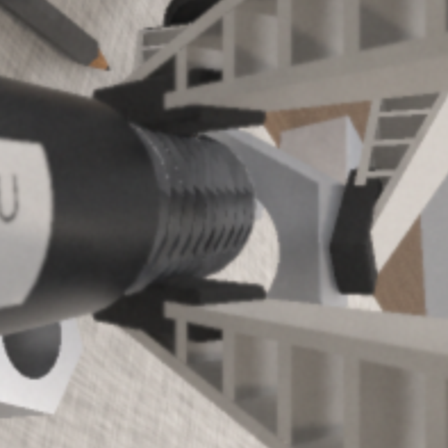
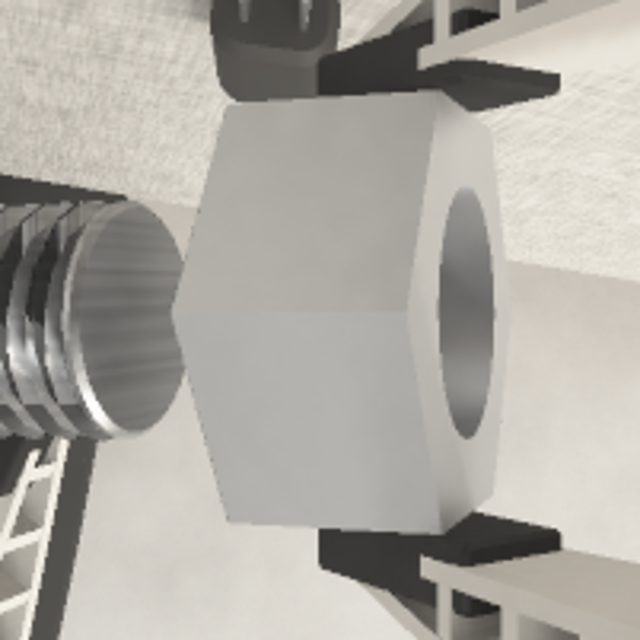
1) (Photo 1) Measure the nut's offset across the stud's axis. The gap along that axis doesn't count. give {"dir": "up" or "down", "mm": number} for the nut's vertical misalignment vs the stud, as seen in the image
{"dir": "down", "mm": 7.6}
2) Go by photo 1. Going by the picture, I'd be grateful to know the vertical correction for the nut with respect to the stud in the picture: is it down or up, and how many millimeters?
Up, 7.6 mm
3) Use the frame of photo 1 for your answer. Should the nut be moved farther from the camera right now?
No
